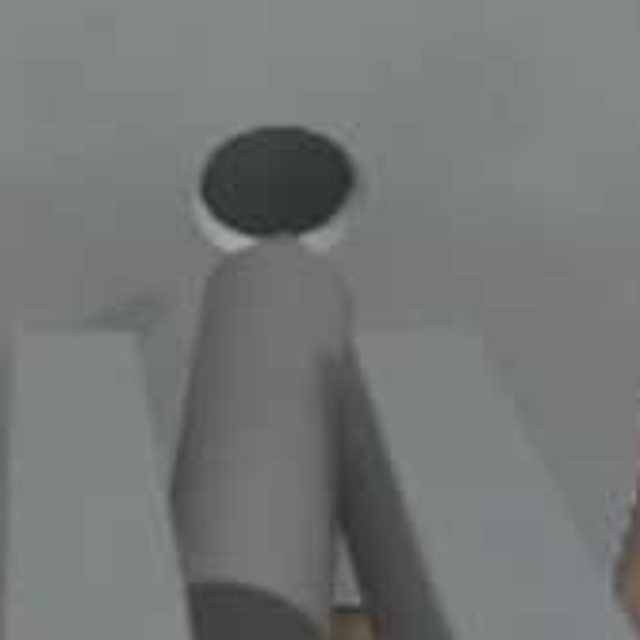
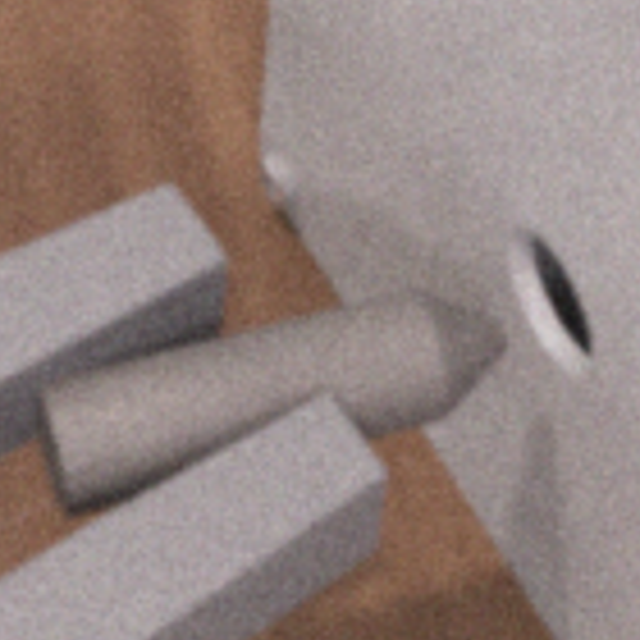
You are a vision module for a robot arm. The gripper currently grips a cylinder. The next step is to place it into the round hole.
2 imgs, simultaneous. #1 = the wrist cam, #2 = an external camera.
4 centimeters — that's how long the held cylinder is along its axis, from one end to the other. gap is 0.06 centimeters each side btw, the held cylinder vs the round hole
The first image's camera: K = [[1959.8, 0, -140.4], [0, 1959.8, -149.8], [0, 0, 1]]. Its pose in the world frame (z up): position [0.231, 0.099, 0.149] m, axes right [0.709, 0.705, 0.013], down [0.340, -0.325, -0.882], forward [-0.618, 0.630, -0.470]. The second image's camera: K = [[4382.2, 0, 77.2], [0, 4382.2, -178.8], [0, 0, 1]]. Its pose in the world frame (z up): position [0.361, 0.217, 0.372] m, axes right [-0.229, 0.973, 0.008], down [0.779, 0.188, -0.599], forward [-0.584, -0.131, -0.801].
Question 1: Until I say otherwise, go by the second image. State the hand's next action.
Tilt the cylinder's tail end 10° toward the bottom of the picture and 5° to the near side, pivoting on its tip. Move the cylinder 1.0 mm toward the top of the picture and 1.3 mm to the near side. Then slide it straight in.
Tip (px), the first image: (285, 247)
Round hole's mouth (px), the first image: (277, 195)
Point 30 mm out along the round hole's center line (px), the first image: (324, 467)
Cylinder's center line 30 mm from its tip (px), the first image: (250, 526)
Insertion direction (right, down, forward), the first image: [0.08, -0.47, 0.88]
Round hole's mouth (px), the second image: (549, 300)
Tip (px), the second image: (503, 334)
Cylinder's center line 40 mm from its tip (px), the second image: (52, 451)
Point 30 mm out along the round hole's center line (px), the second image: (239, 441)
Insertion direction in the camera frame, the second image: [0.89, -0.36, 0.28]
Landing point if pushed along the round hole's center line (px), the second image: (549, 313)
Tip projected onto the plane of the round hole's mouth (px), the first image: (279, 211)
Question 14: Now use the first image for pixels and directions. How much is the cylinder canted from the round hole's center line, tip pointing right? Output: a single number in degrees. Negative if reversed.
10
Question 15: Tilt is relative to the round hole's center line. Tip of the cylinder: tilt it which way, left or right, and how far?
10° to the left
